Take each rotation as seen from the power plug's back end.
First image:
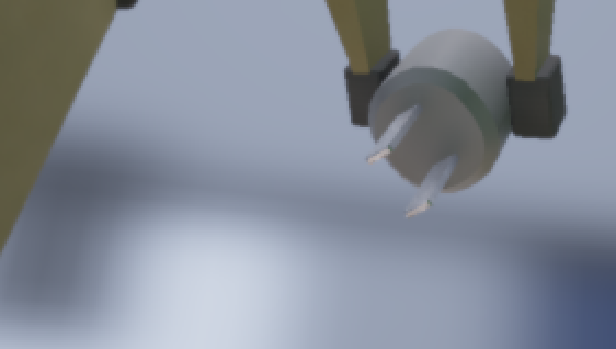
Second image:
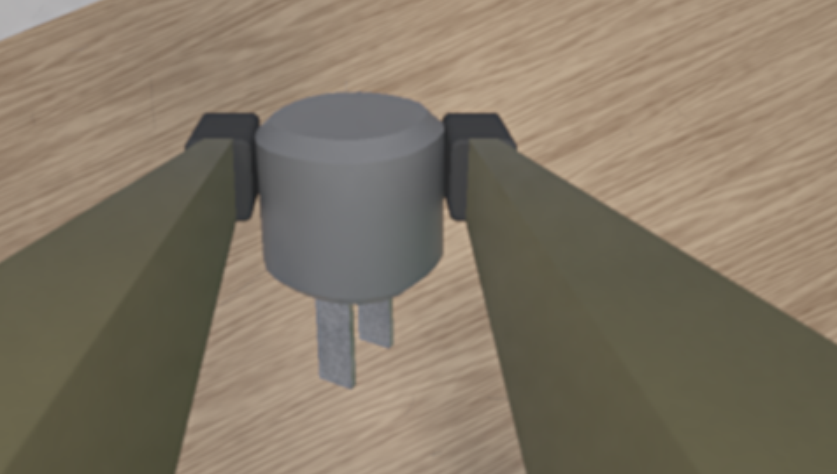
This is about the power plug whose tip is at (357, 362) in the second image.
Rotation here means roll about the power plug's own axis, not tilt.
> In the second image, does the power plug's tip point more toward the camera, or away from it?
Away
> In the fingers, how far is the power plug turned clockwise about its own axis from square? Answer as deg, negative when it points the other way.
31
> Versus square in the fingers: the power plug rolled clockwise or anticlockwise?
Clockwise
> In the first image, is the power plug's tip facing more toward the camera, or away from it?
Toward
